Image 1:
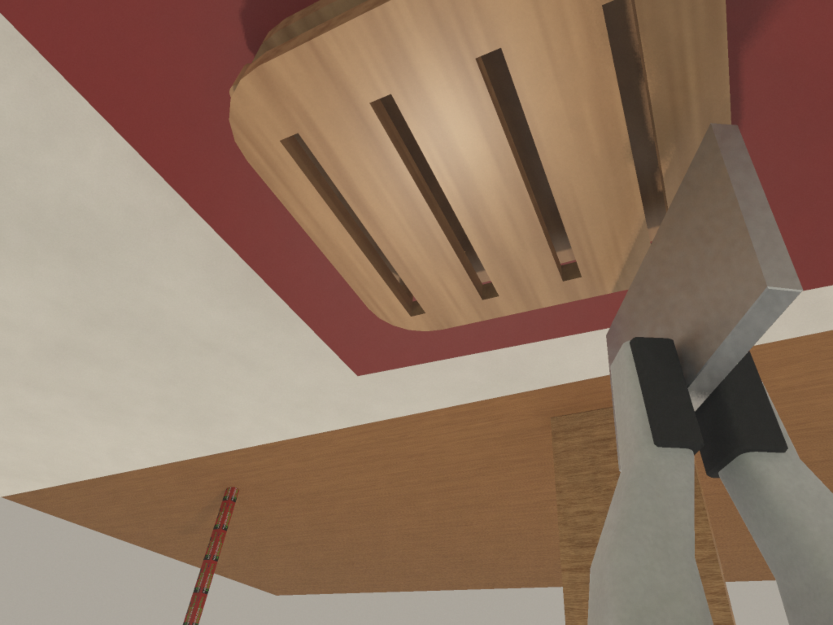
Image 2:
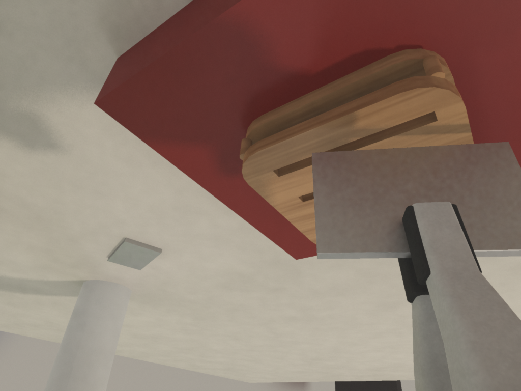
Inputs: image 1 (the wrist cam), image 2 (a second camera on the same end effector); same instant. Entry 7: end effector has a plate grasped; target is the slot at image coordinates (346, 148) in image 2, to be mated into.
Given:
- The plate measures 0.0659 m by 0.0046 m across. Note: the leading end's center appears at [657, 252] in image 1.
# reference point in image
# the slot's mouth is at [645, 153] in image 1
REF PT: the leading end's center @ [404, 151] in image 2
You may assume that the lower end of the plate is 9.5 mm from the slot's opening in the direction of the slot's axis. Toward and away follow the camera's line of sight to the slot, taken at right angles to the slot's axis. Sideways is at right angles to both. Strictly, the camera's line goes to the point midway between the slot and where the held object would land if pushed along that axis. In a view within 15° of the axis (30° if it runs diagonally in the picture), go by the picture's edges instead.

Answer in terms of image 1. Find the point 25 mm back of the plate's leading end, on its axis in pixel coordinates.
[674, 341]

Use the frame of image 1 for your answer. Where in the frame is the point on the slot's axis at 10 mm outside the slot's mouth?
[654, 183]

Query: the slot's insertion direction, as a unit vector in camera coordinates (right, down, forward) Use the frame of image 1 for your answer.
[0.09, -0.77, 0.63]

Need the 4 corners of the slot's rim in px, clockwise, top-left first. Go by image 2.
[272, 170], [434, 111], [437, 120], [278, 176]

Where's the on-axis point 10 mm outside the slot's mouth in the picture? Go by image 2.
[348, 167]

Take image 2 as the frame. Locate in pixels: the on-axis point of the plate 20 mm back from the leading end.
[416, 198]

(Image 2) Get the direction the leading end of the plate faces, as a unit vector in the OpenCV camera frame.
[0.04, -0.84, 0.54]

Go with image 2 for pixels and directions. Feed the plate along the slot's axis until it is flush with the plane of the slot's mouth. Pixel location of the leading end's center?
[400, 132]

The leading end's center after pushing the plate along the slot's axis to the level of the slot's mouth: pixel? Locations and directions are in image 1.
[650, 224]

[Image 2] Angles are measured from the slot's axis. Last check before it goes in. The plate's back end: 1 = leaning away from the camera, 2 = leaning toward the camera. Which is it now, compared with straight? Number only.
1

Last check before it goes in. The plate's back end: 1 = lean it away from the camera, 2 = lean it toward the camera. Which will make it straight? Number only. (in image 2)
2

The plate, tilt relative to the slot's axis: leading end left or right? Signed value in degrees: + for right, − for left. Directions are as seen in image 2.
-0.5

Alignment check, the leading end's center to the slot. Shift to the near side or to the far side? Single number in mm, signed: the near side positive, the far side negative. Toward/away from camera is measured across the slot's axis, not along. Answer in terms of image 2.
-3

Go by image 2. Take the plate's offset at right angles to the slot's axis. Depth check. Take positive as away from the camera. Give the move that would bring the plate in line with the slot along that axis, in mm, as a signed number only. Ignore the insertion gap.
+3

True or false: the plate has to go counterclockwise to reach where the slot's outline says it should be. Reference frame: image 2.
True.

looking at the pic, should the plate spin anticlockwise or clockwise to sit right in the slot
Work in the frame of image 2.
anticlockwise
